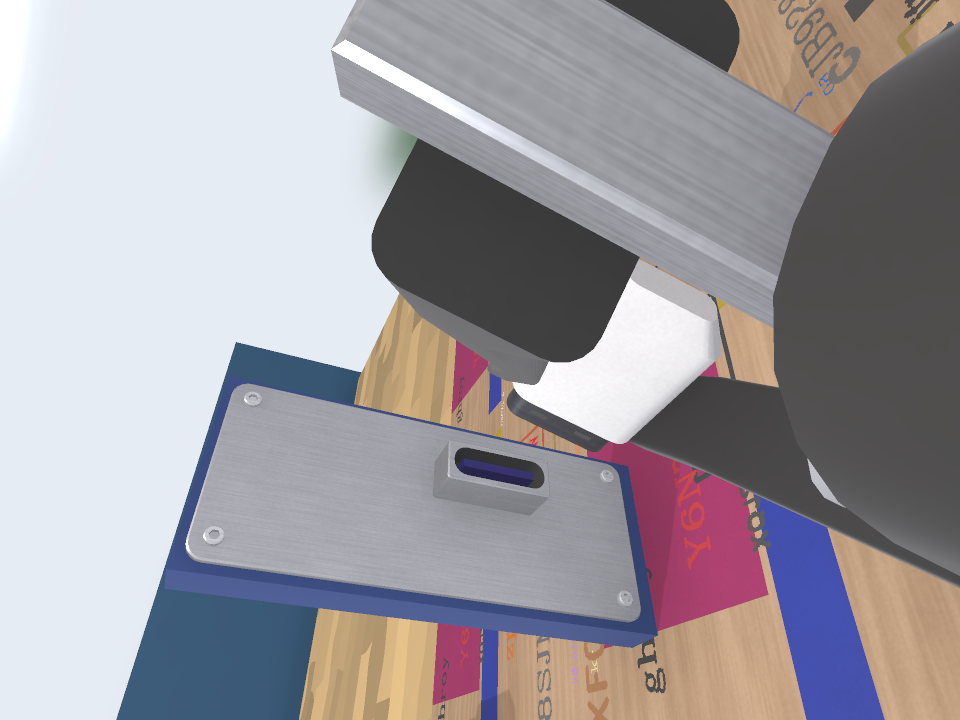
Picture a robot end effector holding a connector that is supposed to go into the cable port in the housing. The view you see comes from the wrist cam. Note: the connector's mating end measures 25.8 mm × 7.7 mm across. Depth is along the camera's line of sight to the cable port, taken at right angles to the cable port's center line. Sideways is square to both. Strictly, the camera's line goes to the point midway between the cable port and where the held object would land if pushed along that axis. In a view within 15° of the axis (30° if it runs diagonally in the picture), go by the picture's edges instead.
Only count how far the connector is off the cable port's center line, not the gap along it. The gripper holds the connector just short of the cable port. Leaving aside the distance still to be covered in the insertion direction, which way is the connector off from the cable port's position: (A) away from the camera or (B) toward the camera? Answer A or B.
B

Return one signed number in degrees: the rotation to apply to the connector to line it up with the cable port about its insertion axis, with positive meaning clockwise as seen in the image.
-15.2

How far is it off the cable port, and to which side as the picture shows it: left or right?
2.7 mm to the right

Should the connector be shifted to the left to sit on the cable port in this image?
Yes

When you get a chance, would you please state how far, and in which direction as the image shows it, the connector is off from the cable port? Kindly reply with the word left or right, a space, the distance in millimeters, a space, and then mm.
right 2.7 mm
